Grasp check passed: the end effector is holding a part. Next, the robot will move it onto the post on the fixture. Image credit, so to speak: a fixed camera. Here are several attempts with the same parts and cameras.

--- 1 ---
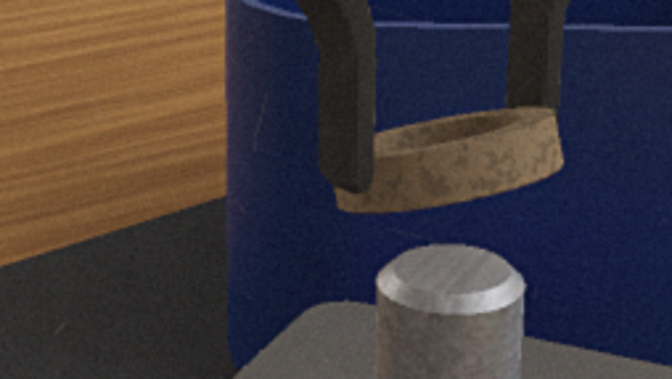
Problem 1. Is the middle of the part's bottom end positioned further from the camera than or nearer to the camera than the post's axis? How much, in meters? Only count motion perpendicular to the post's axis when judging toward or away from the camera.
further, 0.0048 m

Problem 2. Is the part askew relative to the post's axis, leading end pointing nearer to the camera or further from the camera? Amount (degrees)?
nearer, 13 deg
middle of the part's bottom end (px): (450, 185)

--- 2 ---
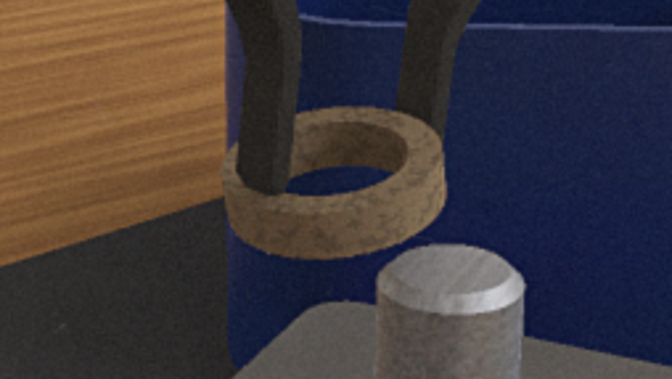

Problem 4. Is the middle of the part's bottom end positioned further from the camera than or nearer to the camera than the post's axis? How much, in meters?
further, 0.0146 m

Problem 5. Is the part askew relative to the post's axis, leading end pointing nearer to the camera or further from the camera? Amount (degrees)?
further, 7 deg
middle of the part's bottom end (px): (337, 202)

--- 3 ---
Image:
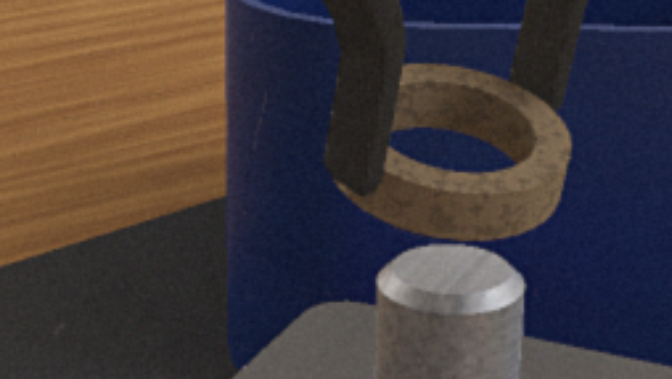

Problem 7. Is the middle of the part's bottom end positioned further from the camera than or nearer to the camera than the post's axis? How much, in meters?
nearer, 0.0021 m

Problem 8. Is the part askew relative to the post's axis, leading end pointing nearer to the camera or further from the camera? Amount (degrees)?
further, 11 deg
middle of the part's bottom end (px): (443, 172)

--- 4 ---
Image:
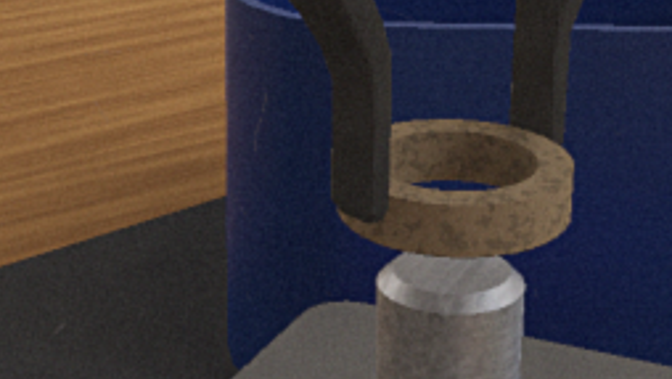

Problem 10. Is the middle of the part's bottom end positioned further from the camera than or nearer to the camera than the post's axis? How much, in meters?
0.0000 m

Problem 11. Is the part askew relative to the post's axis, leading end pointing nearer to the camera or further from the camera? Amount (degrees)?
0 deg
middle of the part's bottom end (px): (453, 210)

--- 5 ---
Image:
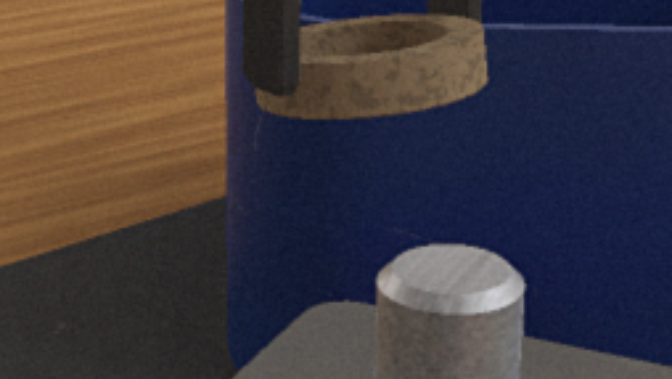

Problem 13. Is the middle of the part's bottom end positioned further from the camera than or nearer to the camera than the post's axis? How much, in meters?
further, 0.0074 m

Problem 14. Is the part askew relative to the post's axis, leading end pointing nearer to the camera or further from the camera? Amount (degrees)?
nearer, 7 deg
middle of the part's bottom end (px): (372, 91)

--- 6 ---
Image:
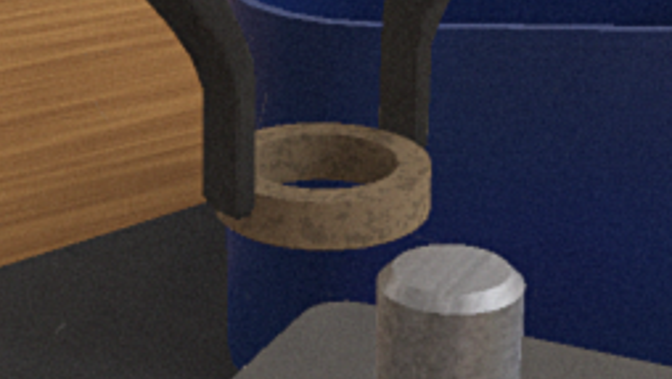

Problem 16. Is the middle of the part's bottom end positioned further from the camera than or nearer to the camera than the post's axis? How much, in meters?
further, 0.0201 m

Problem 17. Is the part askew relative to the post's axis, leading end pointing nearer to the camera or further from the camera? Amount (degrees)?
0 deg
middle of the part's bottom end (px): (322, 207)

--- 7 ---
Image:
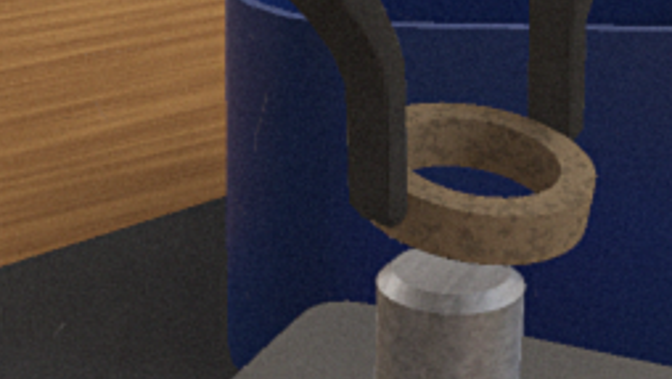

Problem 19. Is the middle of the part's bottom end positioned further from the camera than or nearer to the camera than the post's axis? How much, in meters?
nearer, 0.0018 m

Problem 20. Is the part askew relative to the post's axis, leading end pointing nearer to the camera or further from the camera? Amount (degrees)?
further, 6 deg
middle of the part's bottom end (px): (469, 205)

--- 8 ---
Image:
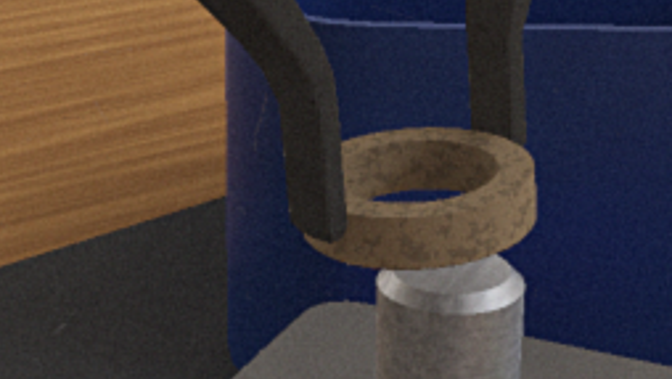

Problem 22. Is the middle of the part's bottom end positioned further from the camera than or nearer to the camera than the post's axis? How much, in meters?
nearer, 0.0017 m

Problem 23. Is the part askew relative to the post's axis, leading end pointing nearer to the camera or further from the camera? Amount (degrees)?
further, 1 deg
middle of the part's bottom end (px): (419, 221)
